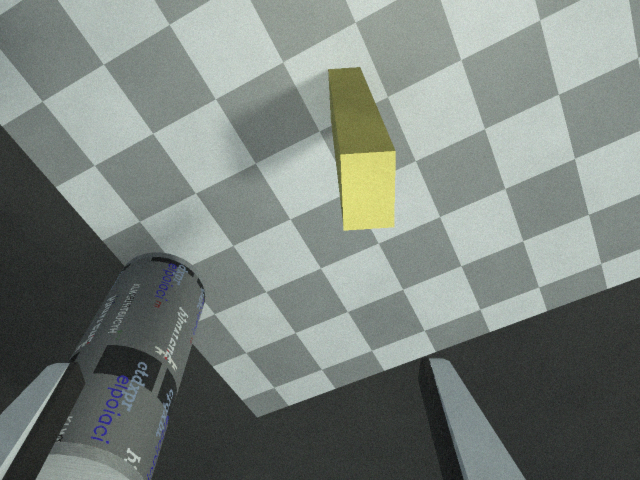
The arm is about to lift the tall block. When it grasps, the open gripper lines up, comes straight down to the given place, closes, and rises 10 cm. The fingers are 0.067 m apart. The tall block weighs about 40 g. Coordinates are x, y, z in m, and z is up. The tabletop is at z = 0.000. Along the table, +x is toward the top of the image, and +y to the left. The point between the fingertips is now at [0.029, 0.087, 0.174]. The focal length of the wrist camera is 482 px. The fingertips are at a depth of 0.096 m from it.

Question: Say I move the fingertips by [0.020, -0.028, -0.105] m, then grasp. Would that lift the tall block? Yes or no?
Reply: Yes
